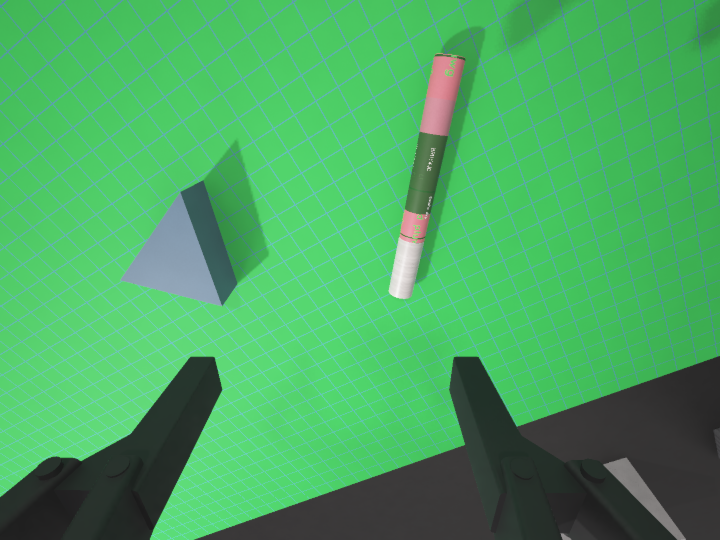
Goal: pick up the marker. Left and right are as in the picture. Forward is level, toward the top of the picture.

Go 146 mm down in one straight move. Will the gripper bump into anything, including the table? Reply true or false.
true
